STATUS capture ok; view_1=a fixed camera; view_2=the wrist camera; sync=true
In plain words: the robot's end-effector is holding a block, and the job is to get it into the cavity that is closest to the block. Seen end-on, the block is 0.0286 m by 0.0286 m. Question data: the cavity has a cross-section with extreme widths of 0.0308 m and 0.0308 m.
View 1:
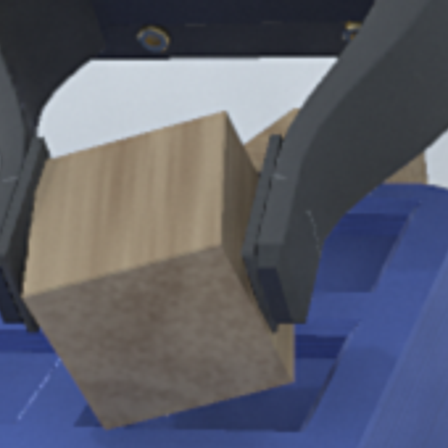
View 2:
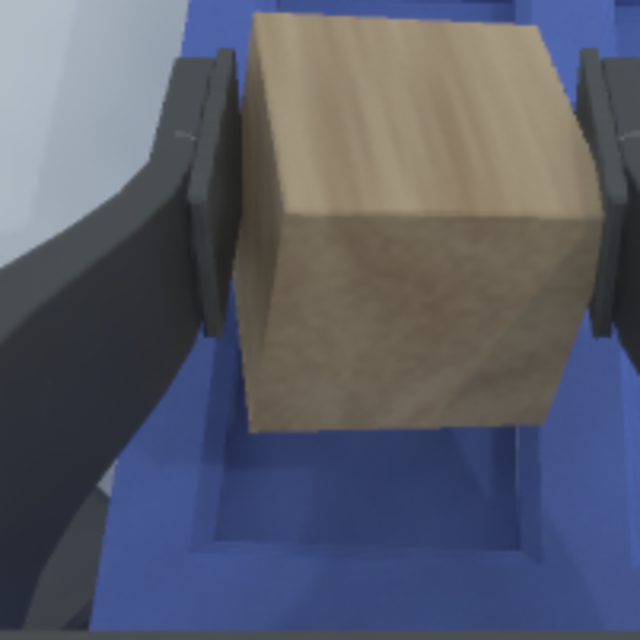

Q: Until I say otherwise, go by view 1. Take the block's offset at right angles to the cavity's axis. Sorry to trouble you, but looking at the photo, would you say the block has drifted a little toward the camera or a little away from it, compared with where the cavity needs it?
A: toward
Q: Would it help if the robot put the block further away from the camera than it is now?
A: Yes
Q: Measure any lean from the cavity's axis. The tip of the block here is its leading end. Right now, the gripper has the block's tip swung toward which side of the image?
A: Right
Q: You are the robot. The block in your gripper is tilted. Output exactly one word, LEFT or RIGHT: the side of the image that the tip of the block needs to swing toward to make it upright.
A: LEFT
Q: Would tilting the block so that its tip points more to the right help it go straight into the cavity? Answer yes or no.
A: no
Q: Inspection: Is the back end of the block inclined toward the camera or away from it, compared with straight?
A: The back end is inclined 14° toward the camera.
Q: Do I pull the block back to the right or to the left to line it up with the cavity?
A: right
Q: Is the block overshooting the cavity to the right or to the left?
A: left
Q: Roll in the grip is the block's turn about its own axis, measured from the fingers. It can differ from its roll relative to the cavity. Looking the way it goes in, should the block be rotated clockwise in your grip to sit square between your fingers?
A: Yes
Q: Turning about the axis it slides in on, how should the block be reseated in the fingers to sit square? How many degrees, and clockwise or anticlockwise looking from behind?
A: 10 degrees clockwise
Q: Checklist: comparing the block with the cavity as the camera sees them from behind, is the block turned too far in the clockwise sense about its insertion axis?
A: No
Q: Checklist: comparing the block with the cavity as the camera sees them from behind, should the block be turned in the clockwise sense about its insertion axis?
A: Yes
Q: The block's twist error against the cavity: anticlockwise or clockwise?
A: The twist error is anticlockwise.
